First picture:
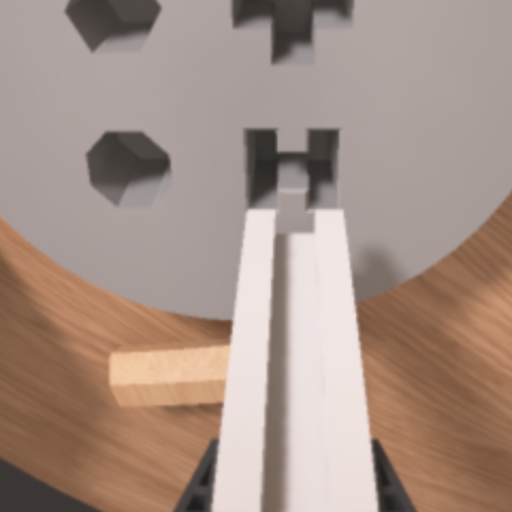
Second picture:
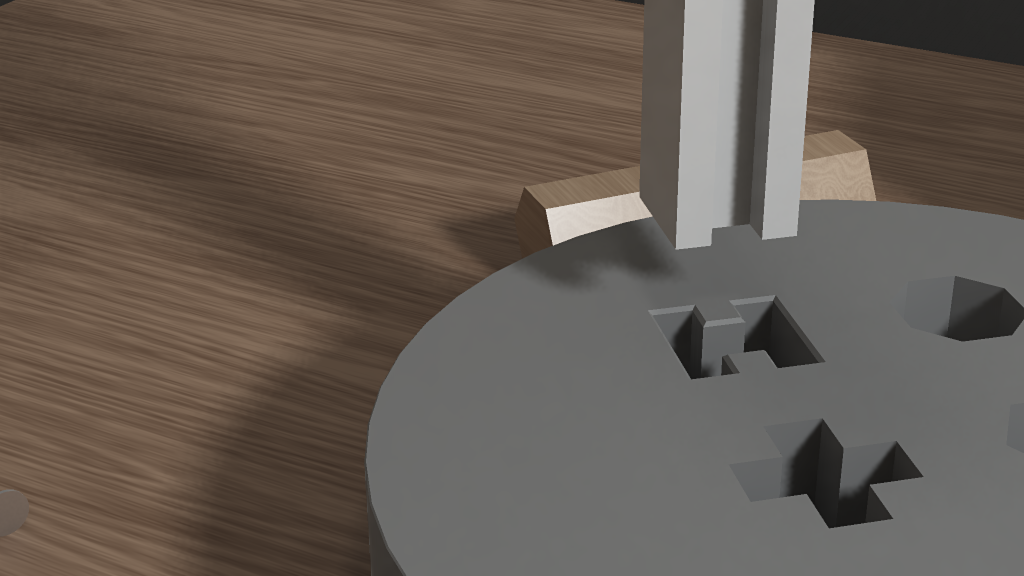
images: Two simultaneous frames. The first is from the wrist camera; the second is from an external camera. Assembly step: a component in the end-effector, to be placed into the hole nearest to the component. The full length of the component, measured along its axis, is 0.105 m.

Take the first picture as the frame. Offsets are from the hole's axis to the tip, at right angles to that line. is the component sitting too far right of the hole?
yes
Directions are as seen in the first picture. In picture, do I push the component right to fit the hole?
No
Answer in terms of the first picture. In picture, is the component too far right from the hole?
Yes
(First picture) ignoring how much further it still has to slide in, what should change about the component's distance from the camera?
make it closer
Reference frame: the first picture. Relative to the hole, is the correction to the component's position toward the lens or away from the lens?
Toward the lens
